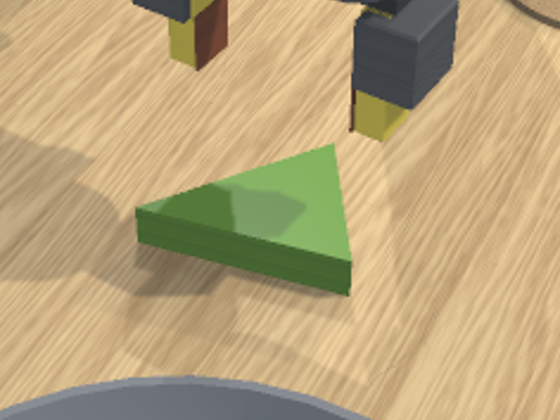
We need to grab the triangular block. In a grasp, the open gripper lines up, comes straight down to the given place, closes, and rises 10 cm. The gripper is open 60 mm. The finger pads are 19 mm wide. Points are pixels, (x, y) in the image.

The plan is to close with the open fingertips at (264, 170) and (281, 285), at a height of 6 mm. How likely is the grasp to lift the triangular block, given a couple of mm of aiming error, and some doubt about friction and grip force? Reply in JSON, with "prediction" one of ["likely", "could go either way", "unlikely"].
{"prediction": "likely"}
